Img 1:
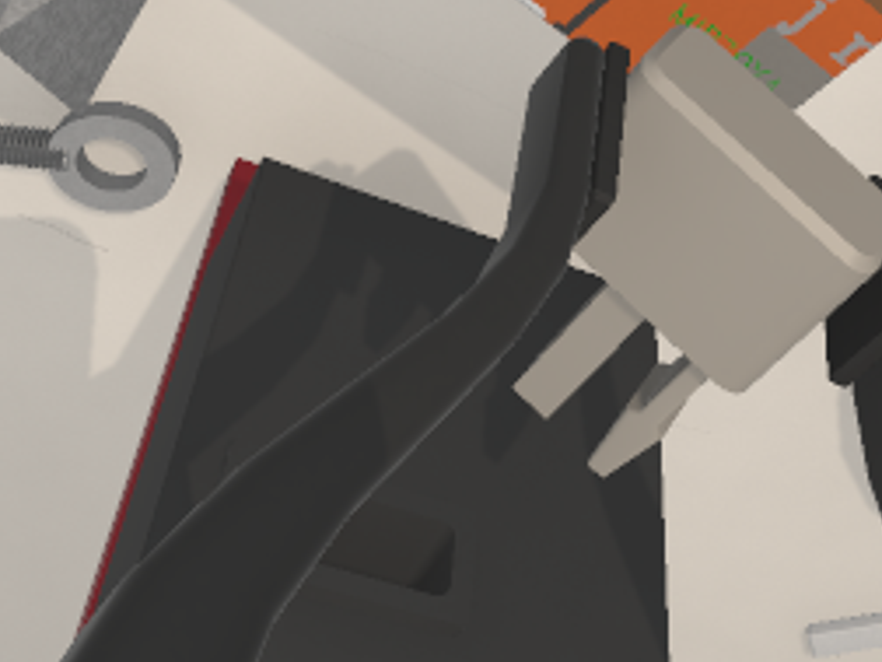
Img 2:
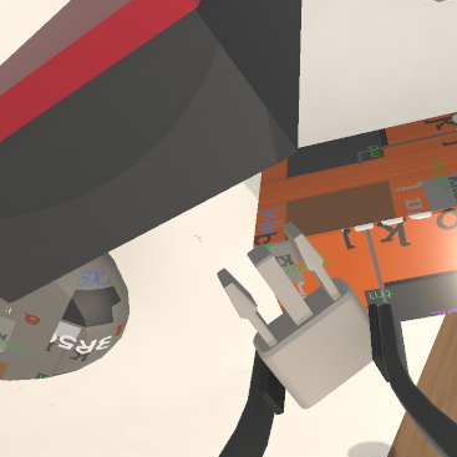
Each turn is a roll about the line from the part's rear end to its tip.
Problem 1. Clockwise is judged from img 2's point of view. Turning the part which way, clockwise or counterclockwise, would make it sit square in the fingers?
Clockwise

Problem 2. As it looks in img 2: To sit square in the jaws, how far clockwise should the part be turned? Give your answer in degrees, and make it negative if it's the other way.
26

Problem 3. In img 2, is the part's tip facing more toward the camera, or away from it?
Toward

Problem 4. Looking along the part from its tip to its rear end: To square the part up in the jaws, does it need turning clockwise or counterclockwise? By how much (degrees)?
Clockwise, 26°

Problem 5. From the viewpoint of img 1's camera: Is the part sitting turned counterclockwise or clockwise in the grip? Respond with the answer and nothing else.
Clockwise
